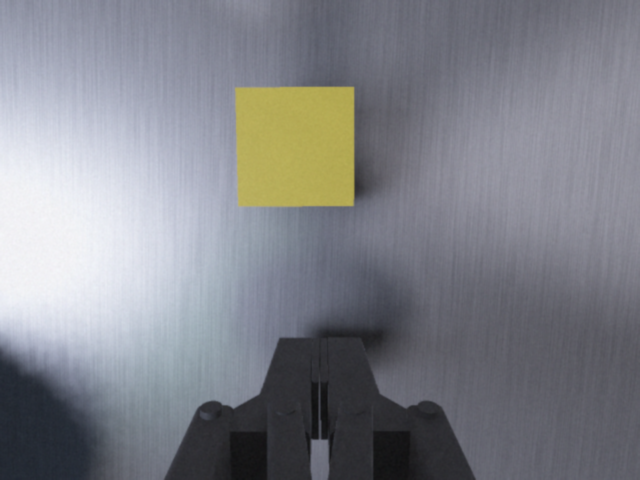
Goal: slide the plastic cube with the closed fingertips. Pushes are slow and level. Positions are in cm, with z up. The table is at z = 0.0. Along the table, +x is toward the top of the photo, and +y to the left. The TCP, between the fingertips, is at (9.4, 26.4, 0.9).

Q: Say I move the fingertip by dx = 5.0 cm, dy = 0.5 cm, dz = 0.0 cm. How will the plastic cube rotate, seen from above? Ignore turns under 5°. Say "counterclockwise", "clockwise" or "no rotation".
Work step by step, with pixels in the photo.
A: The push goes from (319, 363) to (302, 189).
In the photo, it goes mostly up.
The center of mass is at (297, 152).
The push's line passes through the center of mass.
Pushing up, through the center of mass, slides it with almost no turn.
Answer: no rotation
